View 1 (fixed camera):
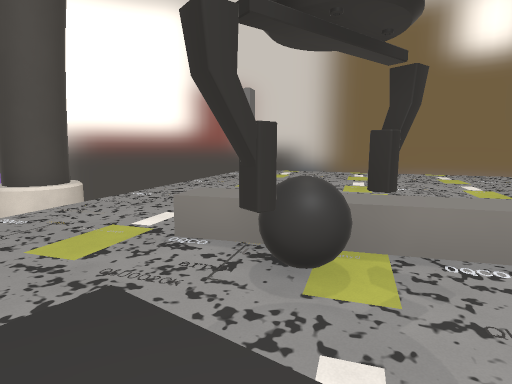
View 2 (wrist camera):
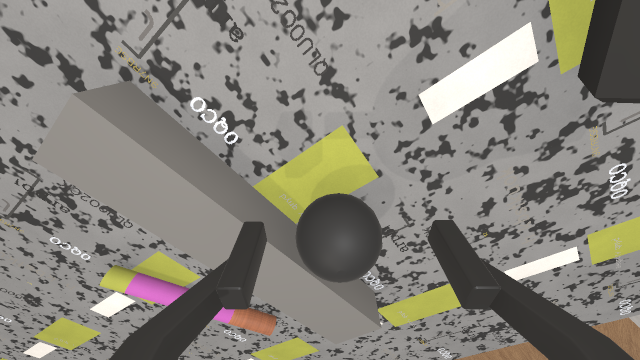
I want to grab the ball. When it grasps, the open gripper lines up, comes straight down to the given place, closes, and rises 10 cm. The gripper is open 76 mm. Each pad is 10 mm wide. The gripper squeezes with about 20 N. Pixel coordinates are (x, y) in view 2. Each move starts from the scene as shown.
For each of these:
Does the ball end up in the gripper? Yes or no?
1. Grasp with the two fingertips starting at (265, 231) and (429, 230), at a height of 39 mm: No
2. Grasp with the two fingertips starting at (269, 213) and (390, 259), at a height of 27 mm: Yes
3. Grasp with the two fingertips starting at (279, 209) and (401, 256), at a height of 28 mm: Yes
